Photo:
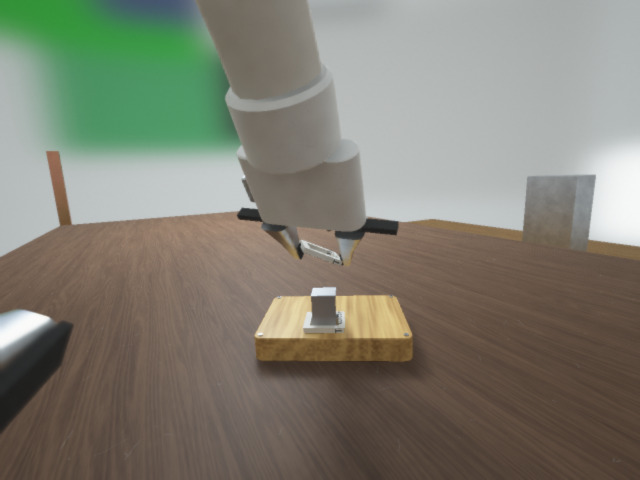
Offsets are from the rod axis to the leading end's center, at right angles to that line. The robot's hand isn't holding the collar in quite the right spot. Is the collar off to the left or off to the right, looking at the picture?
It's off to the left.
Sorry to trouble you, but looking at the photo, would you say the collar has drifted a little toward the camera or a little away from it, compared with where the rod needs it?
away
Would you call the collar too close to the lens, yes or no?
No
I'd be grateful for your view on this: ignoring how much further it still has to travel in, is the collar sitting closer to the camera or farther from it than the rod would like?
farther
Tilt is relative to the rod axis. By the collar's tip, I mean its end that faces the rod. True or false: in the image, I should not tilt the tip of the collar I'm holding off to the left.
True
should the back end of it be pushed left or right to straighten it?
left
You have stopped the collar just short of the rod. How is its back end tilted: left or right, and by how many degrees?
Right, 24°
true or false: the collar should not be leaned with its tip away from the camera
false
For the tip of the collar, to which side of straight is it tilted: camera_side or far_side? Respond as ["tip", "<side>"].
["tip", "camera_side"]
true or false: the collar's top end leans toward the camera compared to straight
false
